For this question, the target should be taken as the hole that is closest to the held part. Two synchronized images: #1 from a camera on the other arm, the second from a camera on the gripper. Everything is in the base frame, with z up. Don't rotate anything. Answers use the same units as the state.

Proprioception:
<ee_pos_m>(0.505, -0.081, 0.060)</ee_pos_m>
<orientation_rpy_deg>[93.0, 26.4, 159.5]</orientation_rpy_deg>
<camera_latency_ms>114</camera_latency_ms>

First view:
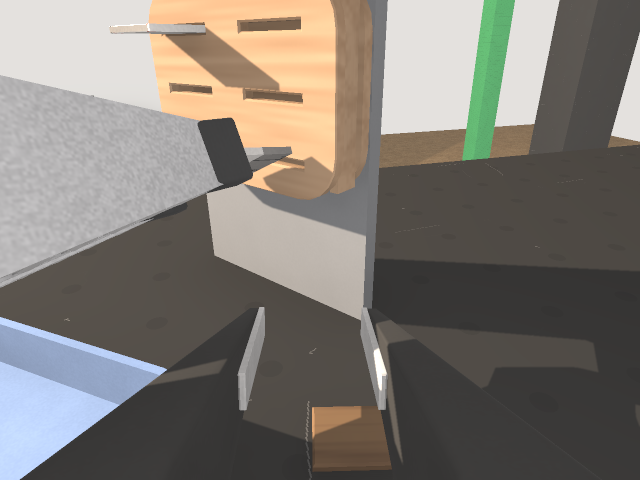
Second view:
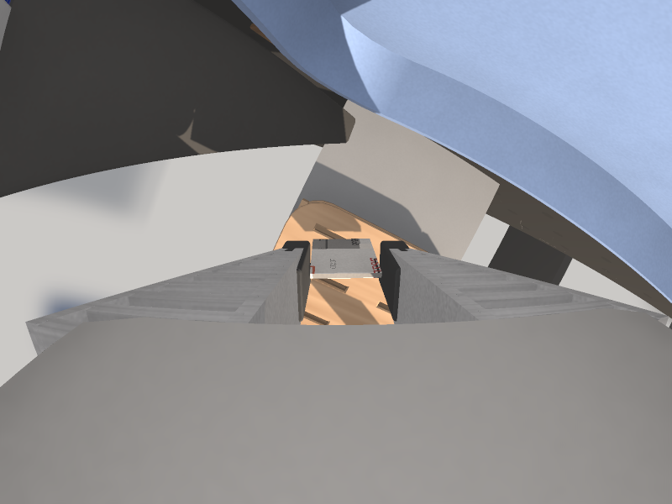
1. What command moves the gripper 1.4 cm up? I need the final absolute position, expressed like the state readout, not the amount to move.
(0.505, -0.081, 0.074)
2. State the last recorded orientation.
[93.0, 26.4, 159.5]
